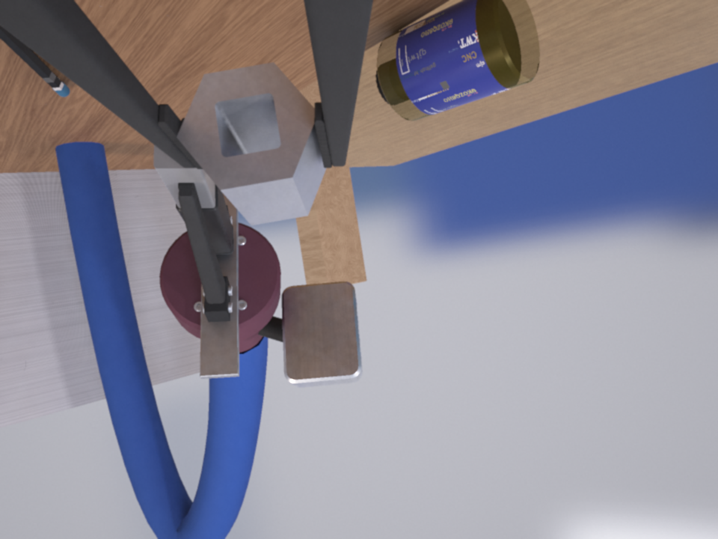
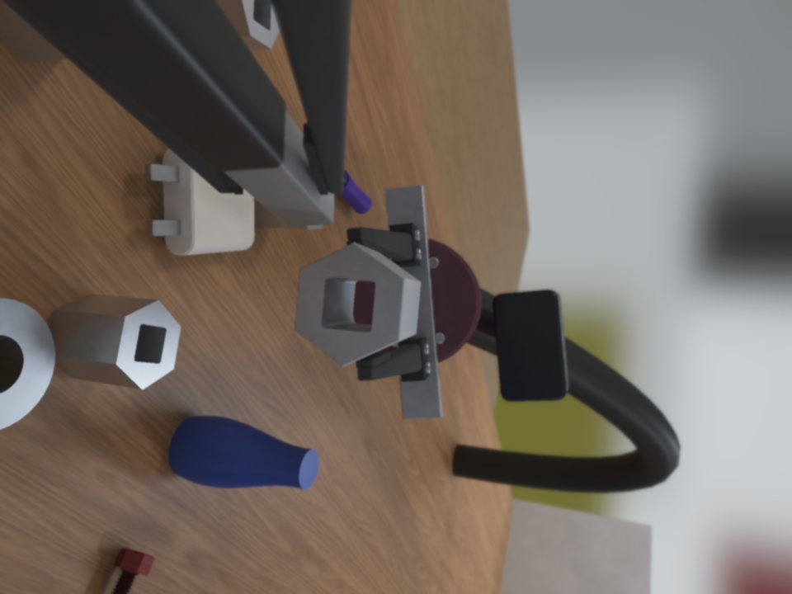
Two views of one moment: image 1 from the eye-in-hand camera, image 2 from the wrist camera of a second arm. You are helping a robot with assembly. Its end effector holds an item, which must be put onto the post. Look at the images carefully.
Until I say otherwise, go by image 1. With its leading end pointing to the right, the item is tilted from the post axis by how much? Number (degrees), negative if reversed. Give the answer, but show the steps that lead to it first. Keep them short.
Leading end at [272, 174]
30 mm back along its center line: [250, 130]
If it were straight, that would be at [272, 127]
The difference has a component of 21.9 px to the left
At about 4.46 px/mm, that's 21.9 / 4.46 = 4.9 mm
Its back end leans asin(4.9 / 30) = 9° that way, so its leading end points to the right
Final answer: 9
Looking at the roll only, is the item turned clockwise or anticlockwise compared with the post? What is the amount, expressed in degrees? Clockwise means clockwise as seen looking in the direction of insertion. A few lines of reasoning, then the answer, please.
Across its leading end, its midline runs from [220, 183] to [324, 165]
Matched to the post, that would run from [219, 177] to [325, 171]
So it's rolled about 7° anticlockwise
Final answer: 7° anticlockwise
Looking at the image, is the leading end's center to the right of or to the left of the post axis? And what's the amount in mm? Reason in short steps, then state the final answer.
Leading end at [272, 174], post at [177, 147]
Gap along the axis ≈ 3.9 mm
Pushed straight on, it lands at [272, 178]
Its miss has a component of 85.4 px to the right
Scale that way ≈ 3.58 px/mm
Offset = 85.4 / 3.58 = 23.9 mm
Final answer: 23.9 mm right
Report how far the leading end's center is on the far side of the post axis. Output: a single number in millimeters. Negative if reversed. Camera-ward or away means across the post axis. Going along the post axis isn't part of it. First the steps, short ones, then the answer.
Image 1: leading end at [272, 174], post at [177, 147]
Image 2: leading end at [348, 304], post at [310, 201]
Let g be the gap along the axis, d the offset away from image 1's camera, and s the offset to the right in image 1
s ≈ 23.9 mm
In image 1 it looks -15.4 mm out along the axis: 0.41 g + 0.9 d - 0.16 s = -15.4
In image 2 it looks 25.1 mm out along the axis: 0.43 g - 0.72 d + 0.54 s = 25.1
Solving: g = 3.9 mm, d = -14.6 mm
Final answer: -14.6
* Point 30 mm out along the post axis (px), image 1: [154, 95]
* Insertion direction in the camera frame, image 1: [-0.15, 0.18, 0.97]
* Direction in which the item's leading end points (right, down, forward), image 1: [0.02, 0.16, 0.99]
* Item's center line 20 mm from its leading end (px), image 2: [365, 304]
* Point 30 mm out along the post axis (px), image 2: [339, 233]
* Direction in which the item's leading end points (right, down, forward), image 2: [-0.17, -0.01, -0.98]
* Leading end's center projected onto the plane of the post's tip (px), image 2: [344, 302]
